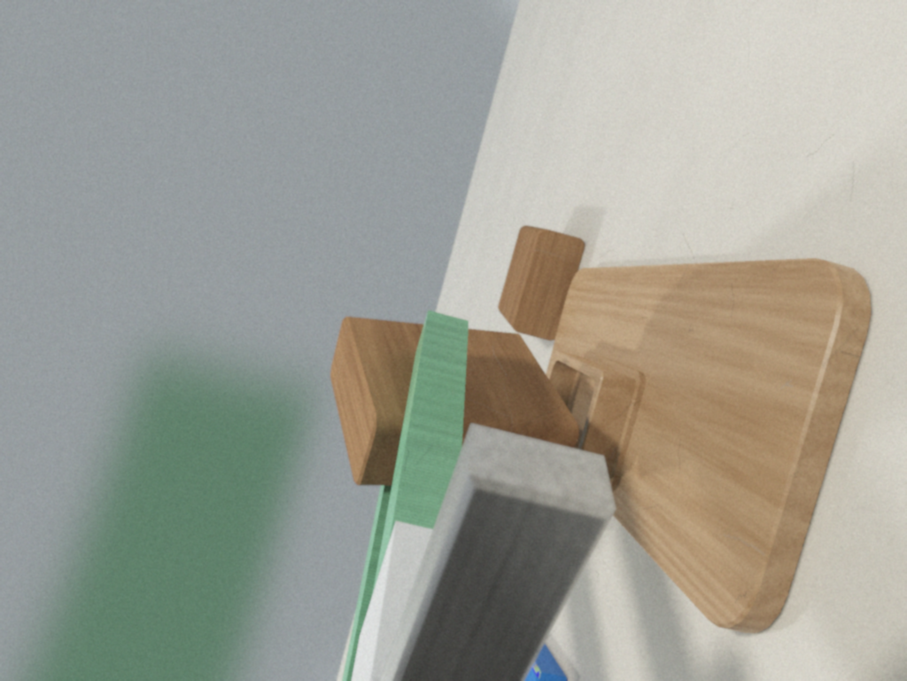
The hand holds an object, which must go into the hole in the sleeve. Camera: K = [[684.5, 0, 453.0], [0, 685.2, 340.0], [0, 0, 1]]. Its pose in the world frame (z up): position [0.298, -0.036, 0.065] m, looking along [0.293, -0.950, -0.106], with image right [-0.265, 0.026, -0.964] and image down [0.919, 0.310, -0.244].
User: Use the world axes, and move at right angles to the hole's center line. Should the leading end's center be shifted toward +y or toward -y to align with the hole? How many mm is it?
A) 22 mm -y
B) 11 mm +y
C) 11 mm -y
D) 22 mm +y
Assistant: C
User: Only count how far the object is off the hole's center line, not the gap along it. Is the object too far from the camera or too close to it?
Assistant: Too close to the camera, by 11 mm.
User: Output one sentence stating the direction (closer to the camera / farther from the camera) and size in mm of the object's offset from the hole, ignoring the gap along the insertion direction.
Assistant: The object is 11 mm closer to the camera.
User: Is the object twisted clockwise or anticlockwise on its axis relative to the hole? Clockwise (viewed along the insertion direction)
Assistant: Clockwise
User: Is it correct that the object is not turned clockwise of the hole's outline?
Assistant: No
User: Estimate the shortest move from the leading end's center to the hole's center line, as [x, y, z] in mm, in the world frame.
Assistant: [2.3, -10.8, 0.0]
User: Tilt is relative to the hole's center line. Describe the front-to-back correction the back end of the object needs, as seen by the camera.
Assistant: Leaning away from the camera
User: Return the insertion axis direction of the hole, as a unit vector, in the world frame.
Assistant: [0.00, 0.00, -1.00]
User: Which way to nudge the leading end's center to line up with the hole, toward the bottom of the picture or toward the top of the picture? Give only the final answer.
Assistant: Up
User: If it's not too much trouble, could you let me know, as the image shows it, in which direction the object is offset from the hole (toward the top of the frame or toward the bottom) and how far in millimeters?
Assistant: Toward the bottom of the frame, 2 mm
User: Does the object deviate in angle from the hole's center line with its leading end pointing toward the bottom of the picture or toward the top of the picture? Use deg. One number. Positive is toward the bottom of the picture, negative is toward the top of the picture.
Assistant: -9
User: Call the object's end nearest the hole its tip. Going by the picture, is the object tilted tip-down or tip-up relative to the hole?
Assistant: tip-up
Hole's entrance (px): (563, 405)
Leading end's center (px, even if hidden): (534, 405)
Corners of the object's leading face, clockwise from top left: (518, 331), (581, 430), (553, 488), (497, 384)
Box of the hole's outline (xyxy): [536, 358, 597, 463]
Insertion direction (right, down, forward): [0.96, 0.24, 0.11]
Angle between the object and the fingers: 71°
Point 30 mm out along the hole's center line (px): (451, 377)
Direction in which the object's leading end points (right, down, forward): [0.92, 0.08, 0.38]
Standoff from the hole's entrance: 10 mm
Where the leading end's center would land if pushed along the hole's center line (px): (574, 414)
